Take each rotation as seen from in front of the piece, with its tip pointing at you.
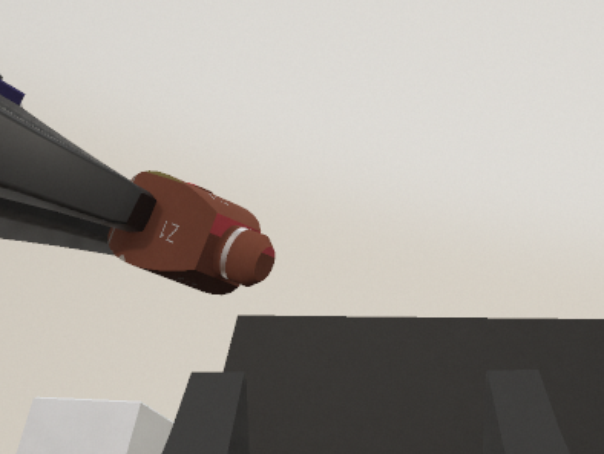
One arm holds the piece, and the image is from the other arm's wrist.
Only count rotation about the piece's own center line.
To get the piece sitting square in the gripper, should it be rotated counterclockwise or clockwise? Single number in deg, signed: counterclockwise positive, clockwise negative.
-5.6
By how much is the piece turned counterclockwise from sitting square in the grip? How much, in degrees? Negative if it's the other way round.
5.6
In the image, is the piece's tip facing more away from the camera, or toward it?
toward
